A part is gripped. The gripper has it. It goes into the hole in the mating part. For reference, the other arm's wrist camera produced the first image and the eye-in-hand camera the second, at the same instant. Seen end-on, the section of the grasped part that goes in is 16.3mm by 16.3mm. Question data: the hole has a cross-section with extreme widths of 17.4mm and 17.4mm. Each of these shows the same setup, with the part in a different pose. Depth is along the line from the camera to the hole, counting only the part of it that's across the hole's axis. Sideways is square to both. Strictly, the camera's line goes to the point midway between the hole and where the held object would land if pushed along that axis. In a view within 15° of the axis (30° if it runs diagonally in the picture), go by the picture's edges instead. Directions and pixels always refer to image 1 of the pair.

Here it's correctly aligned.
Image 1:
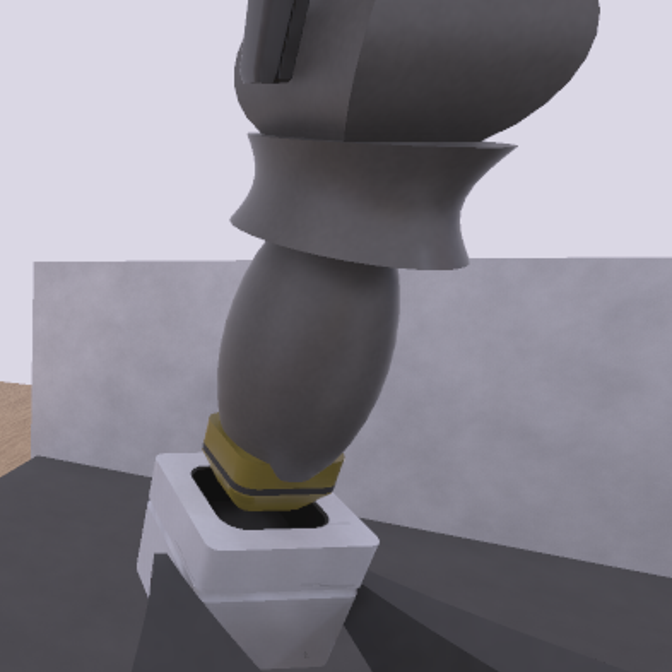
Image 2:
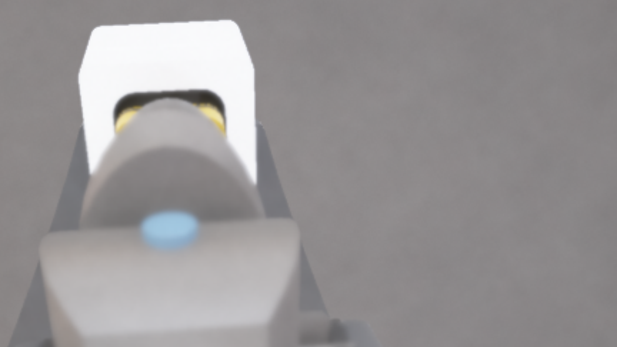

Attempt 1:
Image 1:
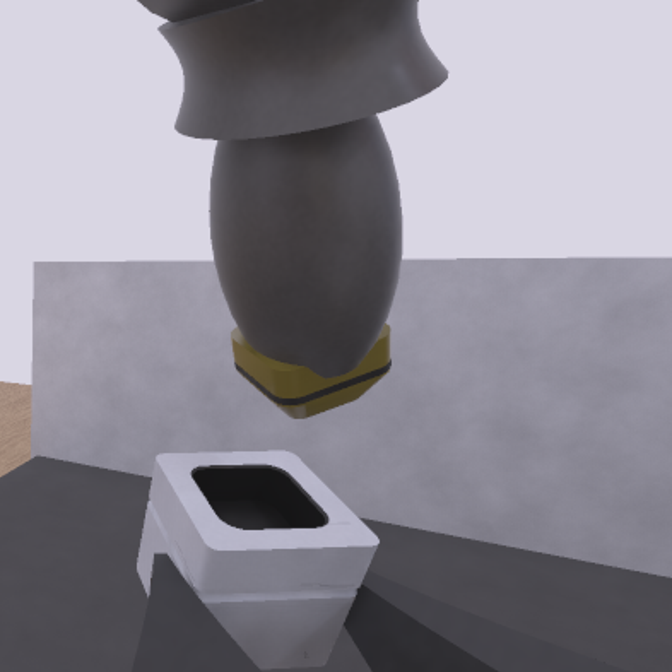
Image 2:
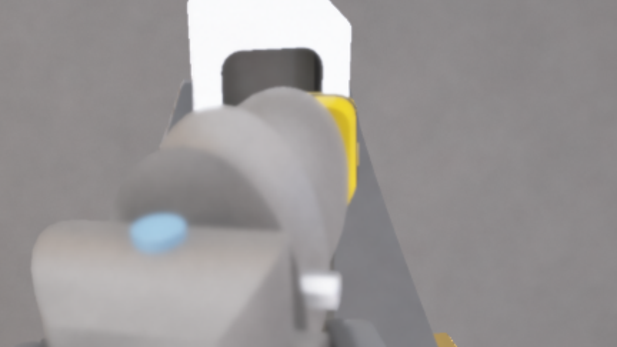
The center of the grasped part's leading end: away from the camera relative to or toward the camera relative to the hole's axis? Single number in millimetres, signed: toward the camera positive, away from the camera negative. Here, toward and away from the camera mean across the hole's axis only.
-2

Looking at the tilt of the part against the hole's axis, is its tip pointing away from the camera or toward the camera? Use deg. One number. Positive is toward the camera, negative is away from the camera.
-14
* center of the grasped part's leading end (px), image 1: (309, 392)
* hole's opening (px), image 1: (255, 494)
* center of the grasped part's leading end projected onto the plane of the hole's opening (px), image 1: (277, 493)
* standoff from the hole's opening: 19 mm

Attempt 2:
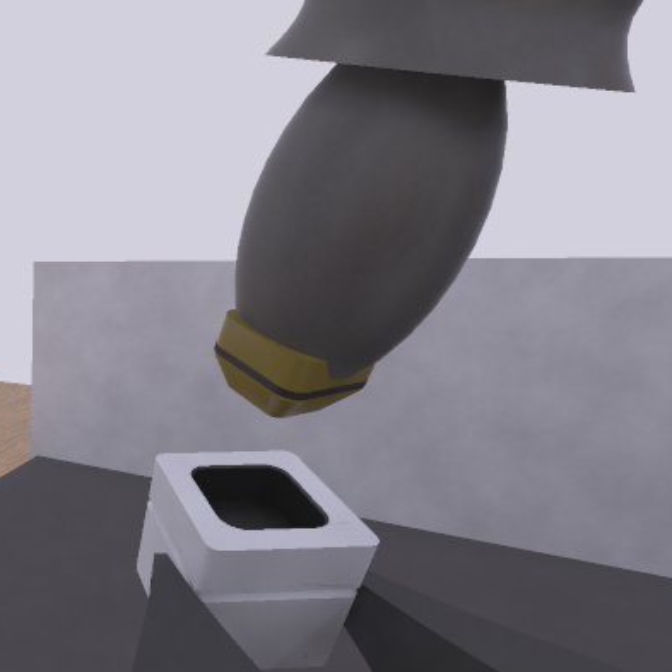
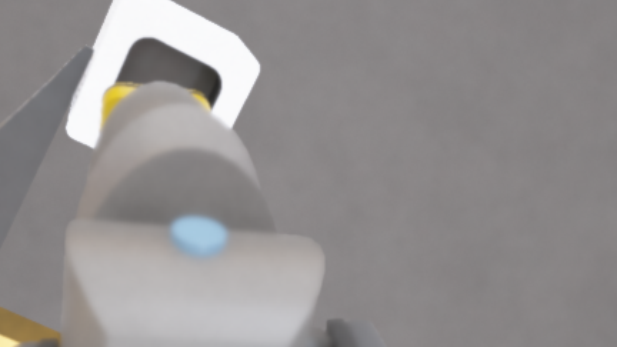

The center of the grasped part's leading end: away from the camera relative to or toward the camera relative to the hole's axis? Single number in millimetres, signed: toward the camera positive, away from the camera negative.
2

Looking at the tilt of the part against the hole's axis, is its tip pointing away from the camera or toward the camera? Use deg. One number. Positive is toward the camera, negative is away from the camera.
-3
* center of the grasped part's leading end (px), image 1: (273, 394)
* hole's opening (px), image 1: (255, 494)
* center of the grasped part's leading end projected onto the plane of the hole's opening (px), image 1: (244, 499)
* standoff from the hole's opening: 20 mm

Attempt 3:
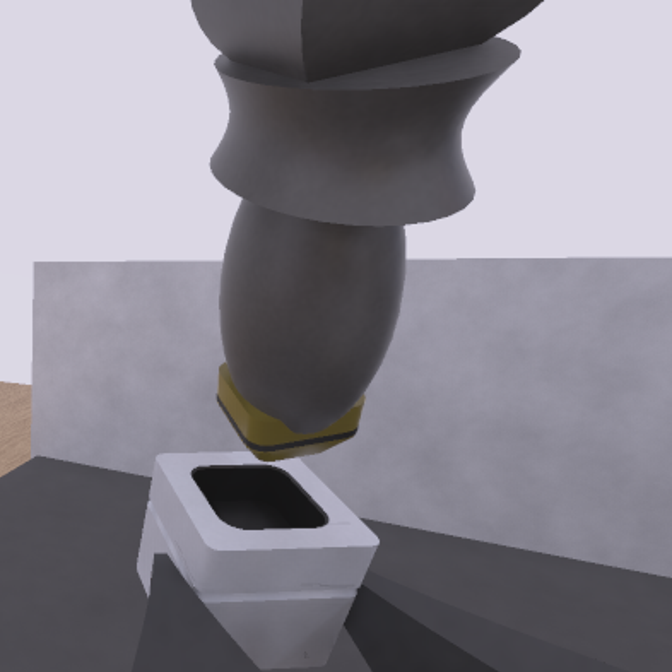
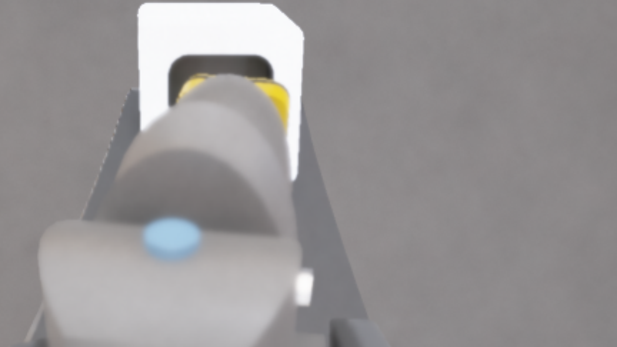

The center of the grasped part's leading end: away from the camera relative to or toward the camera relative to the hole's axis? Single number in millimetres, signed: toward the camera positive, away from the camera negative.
-2

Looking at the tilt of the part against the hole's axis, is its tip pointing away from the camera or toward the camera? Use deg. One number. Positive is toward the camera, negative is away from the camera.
-14
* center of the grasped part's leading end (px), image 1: (278, 436)
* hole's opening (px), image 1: (255, 494)
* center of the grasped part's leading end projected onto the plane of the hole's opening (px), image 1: (262, 489)
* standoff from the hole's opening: 11 mm

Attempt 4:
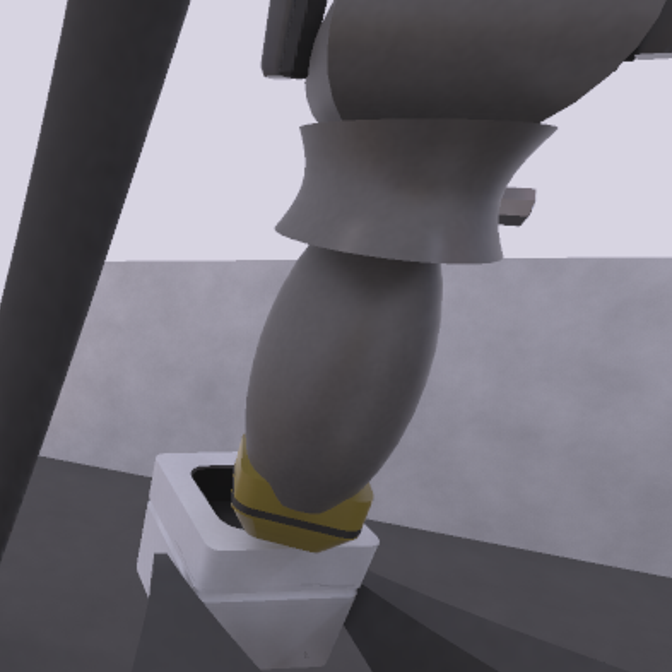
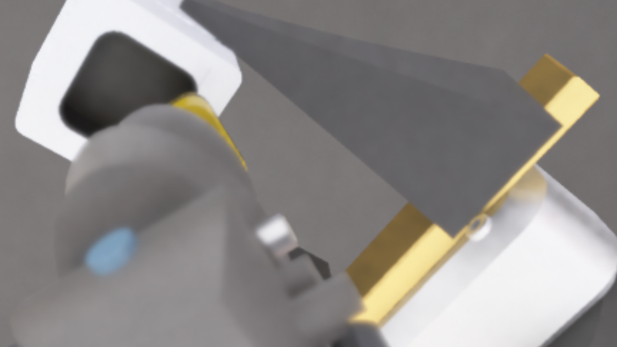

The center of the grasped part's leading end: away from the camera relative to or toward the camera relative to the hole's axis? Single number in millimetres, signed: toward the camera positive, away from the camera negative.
10

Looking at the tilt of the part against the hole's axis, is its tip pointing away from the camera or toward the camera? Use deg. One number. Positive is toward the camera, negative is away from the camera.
4
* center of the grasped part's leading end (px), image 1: (282, 525)
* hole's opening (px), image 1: (255, 494)
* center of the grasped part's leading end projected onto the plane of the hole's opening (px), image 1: (278, 535)
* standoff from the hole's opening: 2 mm

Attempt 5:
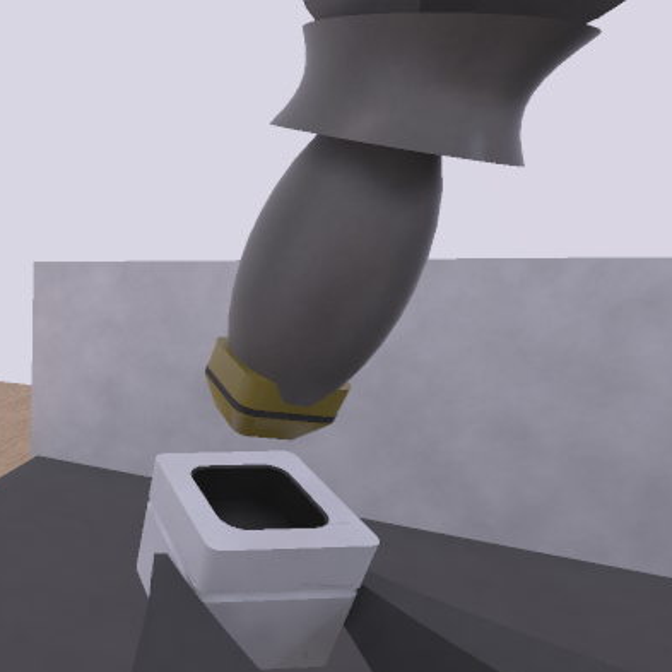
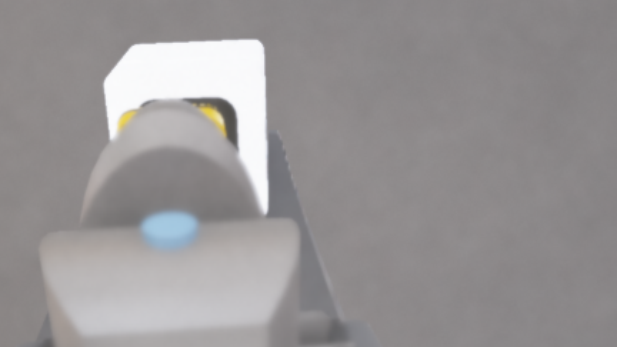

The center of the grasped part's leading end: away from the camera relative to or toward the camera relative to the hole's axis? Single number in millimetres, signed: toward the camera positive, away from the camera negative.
-3
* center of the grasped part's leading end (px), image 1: (254, 420)
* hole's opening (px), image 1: (255, 494)
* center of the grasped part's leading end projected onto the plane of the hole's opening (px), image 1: (238, 480)
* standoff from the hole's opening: 12 mm
